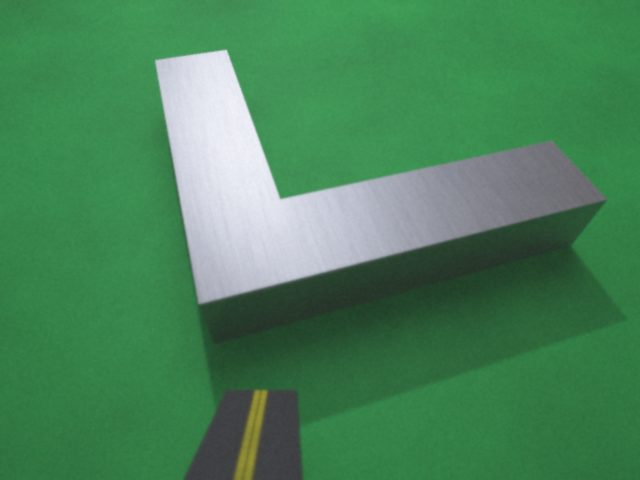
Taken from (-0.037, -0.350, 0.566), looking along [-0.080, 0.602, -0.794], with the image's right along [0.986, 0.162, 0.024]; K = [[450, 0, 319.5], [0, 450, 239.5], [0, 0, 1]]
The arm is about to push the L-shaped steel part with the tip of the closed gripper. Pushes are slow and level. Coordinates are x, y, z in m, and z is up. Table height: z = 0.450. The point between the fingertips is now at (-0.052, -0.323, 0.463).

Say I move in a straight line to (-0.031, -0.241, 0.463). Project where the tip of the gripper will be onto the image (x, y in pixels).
(383, 175)

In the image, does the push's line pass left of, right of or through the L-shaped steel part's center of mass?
Right of it

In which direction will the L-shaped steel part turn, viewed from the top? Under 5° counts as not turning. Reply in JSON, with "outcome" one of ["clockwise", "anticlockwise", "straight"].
{"outcome": "anticlockwise"}
